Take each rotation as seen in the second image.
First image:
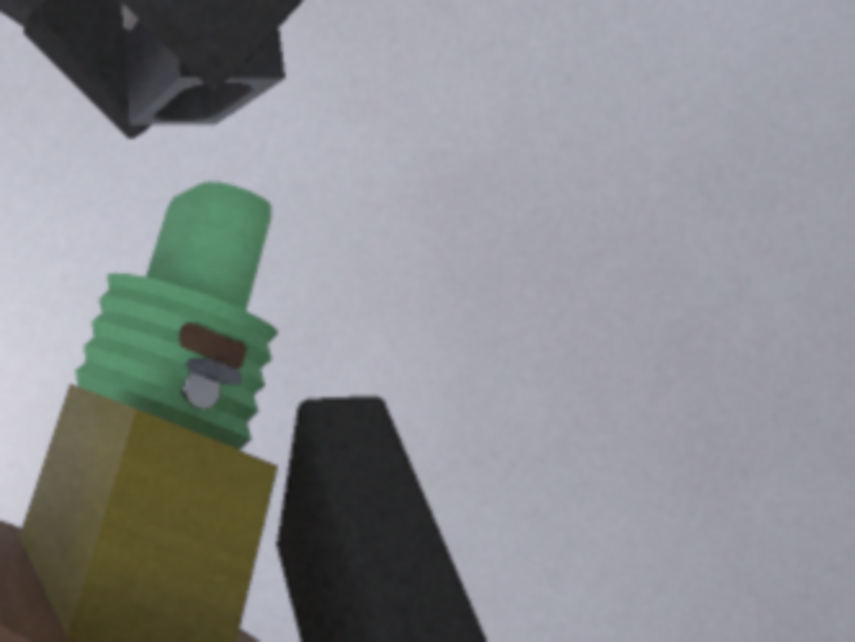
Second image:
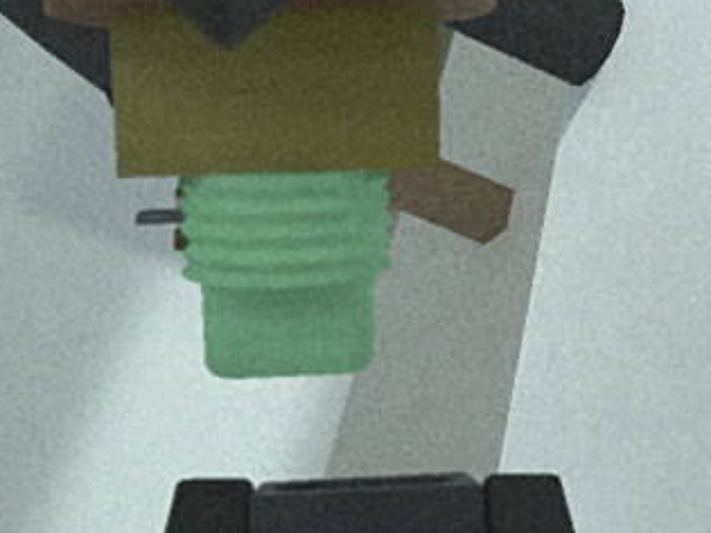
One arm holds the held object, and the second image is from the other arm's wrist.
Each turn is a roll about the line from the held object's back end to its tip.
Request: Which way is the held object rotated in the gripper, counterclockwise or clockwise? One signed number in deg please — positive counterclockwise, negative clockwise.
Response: -9.1

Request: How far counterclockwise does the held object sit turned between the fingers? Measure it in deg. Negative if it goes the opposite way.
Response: -9.1
